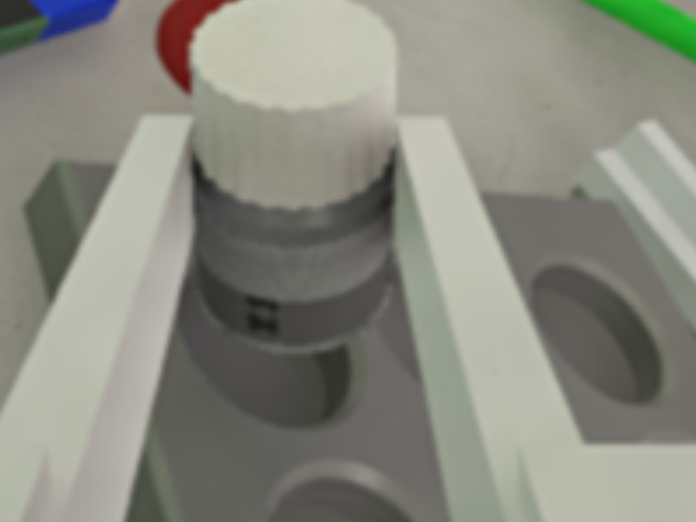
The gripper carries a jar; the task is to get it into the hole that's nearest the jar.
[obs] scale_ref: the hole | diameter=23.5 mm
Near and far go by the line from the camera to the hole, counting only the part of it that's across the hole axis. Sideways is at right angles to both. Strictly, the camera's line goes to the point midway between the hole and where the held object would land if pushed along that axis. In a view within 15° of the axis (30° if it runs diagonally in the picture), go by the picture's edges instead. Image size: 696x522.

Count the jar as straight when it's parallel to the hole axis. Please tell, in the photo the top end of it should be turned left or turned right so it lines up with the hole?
right
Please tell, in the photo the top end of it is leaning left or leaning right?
left
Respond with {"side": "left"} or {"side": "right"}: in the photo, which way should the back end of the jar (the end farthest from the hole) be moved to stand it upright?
{"side": "right"}
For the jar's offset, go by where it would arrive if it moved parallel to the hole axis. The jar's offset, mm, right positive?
-0.9 mm
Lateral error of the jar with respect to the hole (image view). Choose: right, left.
Left
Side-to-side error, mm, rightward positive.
-0.9 mm
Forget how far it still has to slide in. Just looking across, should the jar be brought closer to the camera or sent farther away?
farther away
